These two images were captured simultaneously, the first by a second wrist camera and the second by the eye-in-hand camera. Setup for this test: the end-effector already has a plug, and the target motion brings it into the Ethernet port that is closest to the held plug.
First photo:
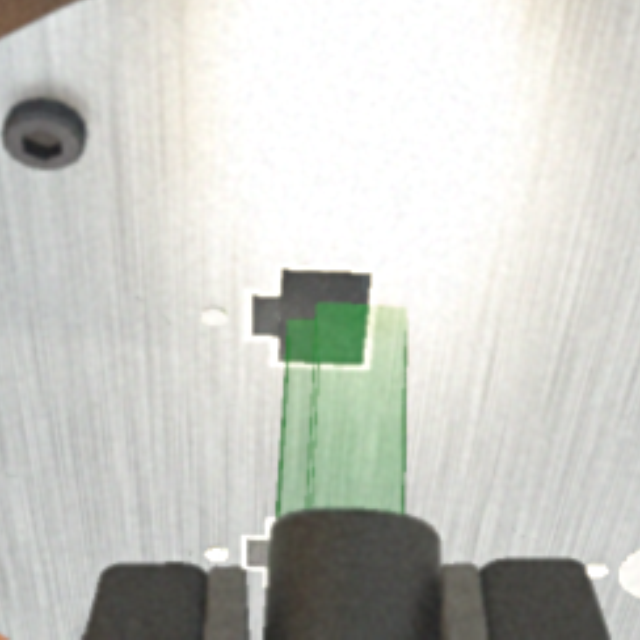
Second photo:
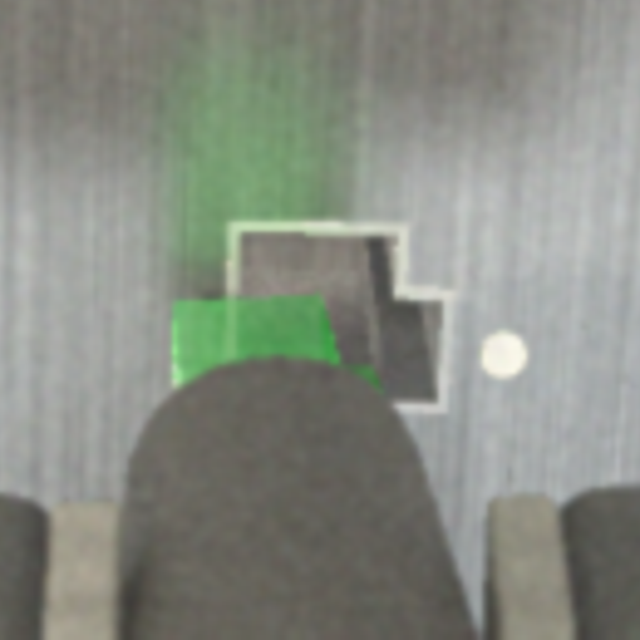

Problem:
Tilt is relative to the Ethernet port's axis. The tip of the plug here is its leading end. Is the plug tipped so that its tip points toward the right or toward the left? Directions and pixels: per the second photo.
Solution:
Its tip points toward the left.
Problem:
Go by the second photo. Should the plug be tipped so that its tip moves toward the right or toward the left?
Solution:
Its tip should move toward the right.
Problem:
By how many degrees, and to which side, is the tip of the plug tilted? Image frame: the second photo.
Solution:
2.9° to the left
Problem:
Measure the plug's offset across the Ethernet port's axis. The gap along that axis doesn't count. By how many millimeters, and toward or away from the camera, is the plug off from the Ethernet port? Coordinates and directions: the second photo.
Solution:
1.8 mm away from the camera.
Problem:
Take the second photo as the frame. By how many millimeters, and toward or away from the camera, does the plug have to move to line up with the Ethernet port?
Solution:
1.8 mm toward the camera.
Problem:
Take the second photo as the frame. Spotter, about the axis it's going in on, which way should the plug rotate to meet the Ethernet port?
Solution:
Clockwise
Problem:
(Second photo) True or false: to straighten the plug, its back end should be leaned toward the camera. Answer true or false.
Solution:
false
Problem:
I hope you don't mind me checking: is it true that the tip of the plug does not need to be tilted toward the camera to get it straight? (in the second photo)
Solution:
No
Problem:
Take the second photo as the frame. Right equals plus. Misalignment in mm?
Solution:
-3.0 mm
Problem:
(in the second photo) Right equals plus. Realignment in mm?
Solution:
3.0 mm
